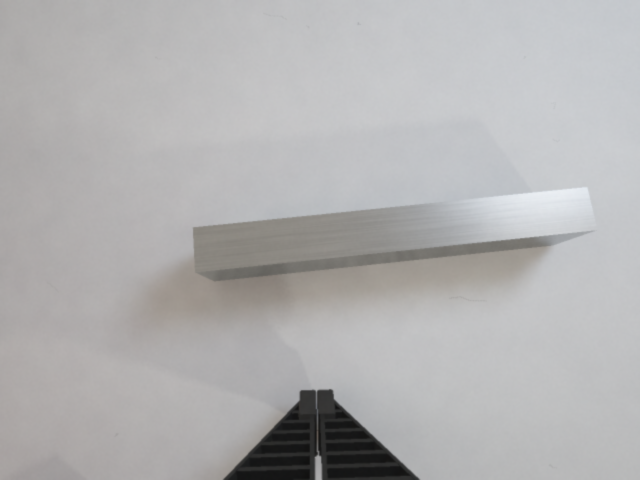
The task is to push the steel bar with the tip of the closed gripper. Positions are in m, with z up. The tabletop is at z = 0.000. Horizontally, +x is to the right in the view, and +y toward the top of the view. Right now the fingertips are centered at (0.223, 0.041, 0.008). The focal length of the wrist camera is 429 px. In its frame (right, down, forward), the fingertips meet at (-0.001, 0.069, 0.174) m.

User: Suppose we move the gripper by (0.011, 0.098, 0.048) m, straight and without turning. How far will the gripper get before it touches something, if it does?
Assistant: All the way

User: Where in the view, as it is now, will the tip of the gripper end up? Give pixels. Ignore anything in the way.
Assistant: (349, 134)

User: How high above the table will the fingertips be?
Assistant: 0.056 m

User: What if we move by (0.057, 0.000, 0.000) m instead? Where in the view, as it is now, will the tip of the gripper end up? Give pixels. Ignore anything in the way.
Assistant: (457, 409)

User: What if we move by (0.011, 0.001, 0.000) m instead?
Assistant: (343, 407)
